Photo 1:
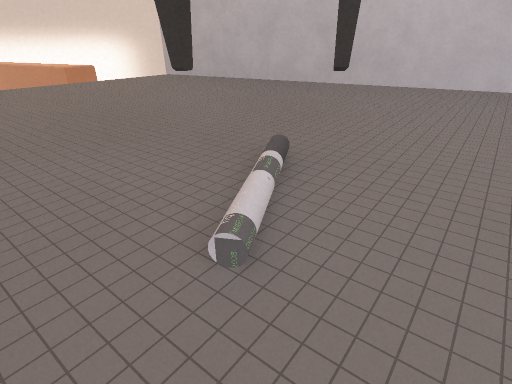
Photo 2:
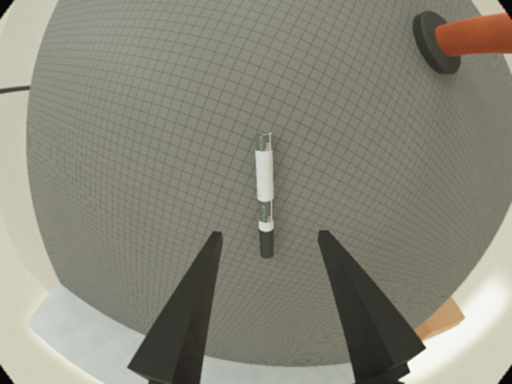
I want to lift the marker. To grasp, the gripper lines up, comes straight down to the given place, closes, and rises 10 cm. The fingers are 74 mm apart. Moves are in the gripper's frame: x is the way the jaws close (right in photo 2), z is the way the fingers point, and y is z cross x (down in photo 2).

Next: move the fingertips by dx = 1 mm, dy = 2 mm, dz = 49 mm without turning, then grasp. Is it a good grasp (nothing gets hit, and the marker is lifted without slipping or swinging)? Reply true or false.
false

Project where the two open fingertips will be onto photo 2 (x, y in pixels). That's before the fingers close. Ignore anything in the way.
(231, 208) and (305, 208)

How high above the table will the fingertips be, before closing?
18 mm

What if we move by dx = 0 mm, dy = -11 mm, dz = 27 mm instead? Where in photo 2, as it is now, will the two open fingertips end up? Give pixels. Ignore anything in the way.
(226, 207) and (311, 206)

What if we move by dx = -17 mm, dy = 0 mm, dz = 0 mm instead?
(201, 235) and (297, 235)

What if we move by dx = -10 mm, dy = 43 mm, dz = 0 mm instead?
(216, 273) and (299, 273)

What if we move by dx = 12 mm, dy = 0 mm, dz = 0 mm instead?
(237, 236) and (331, 234)

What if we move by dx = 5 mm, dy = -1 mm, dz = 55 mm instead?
(236, 203) and (308, 202)

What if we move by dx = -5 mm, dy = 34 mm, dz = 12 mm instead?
(223, 258) and (303, 257)
